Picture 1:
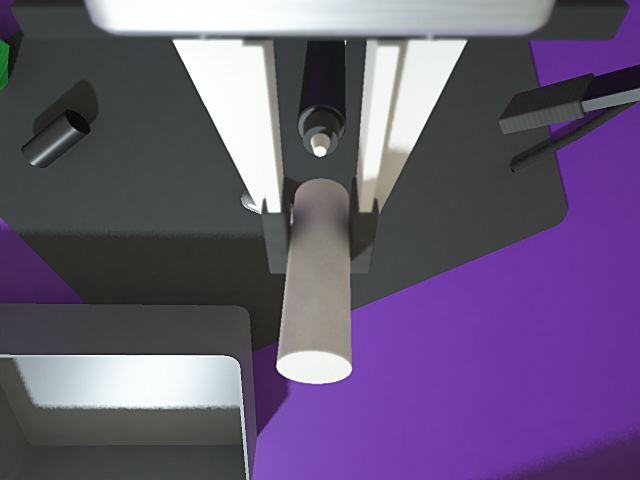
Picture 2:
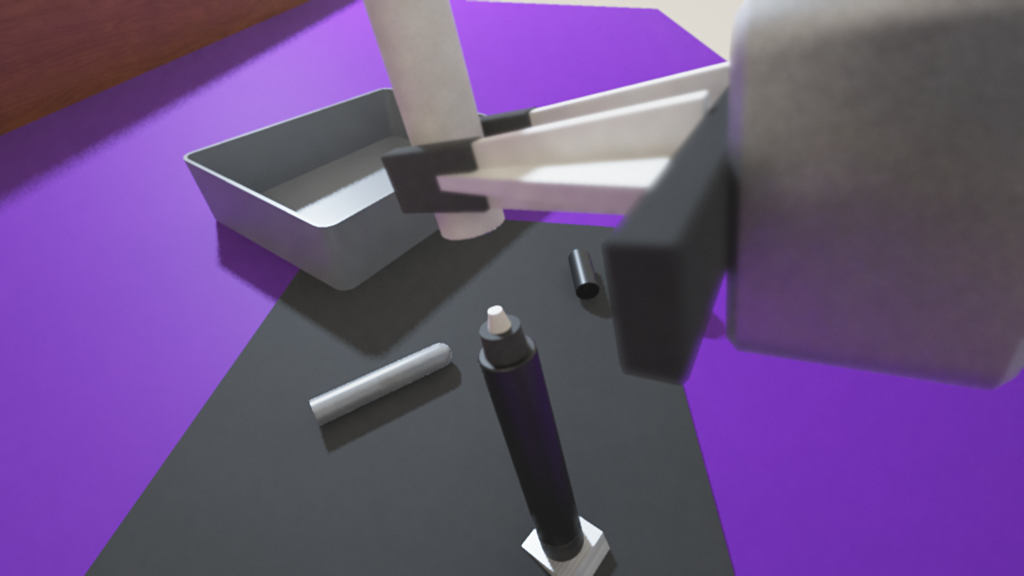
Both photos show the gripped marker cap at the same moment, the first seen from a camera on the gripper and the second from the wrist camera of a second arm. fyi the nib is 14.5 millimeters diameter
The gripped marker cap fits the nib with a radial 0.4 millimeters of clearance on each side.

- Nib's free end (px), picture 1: (319, 151)
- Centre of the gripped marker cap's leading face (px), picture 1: (321, 198)
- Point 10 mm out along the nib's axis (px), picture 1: (319, 168)
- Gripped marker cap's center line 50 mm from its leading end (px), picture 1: (315, 342)
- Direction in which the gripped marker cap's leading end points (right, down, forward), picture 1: [0.03, -0.75, 0.66]
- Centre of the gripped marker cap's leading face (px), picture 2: (473, 226)
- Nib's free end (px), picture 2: (494, 310)
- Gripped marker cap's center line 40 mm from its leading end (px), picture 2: (423, 57)
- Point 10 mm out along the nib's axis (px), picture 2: (486, 281)
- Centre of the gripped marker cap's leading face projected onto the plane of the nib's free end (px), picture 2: (498, 314)
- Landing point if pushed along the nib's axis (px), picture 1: (324, 145)
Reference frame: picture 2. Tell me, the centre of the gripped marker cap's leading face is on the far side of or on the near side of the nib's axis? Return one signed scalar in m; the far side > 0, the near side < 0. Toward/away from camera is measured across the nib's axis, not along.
-0.0029
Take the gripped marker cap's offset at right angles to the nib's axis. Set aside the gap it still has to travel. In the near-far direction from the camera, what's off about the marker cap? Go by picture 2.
It's too near the camera.
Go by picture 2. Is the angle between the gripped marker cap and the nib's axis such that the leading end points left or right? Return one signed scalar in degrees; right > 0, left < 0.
0
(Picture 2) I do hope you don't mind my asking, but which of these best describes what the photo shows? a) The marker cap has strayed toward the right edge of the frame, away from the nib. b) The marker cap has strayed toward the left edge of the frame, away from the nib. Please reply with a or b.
a
